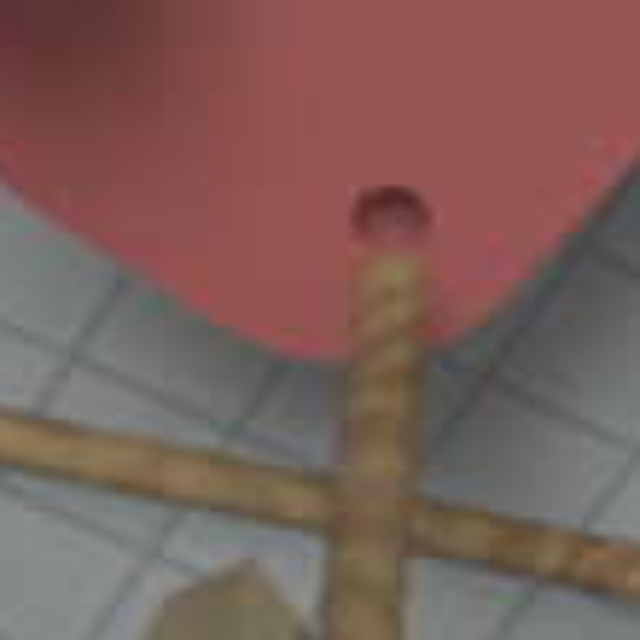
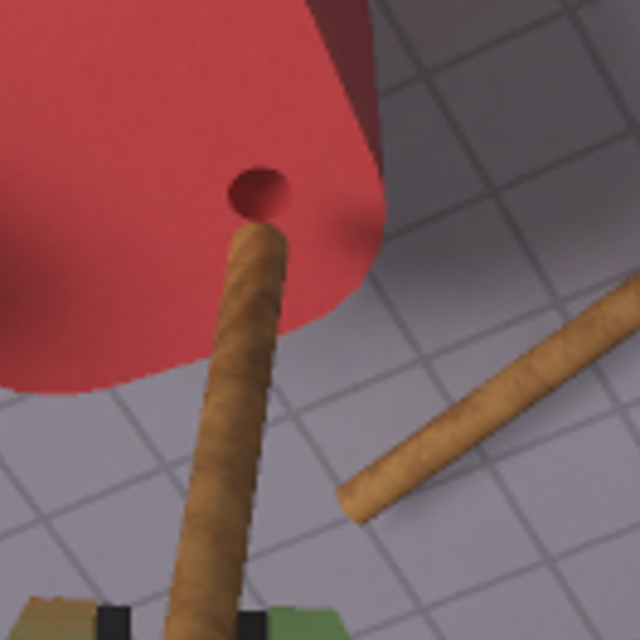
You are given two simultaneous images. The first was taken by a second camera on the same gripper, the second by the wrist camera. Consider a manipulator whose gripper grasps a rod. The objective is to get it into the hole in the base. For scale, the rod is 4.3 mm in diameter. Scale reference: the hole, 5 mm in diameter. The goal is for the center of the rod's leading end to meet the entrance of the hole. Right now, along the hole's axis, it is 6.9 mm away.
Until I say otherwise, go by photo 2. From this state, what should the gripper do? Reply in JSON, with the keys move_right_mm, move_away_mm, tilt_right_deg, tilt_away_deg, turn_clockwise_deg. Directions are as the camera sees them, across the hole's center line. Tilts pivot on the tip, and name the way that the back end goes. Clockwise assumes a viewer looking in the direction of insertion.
{"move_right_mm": 0.0, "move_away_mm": 0.0, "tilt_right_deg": 5, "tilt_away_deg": 0, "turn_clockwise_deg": 0}
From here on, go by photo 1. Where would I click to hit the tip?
(389, 284)
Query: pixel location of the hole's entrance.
(390, 219)
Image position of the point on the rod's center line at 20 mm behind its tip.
(373, 475)
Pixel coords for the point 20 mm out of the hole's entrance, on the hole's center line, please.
(389, 420)
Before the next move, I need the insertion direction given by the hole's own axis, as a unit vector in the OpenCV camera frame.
[0.04, -0.50, 0.86]
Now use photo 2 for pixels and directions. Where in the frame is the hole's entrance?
(260, 195)
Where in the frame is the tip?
(260, 246)
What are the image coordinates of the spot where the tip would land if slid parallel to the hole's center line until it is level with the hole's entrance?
(259, 195)
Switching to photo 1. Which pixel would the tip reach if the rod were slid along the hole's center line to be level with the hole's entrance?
(389, 219)
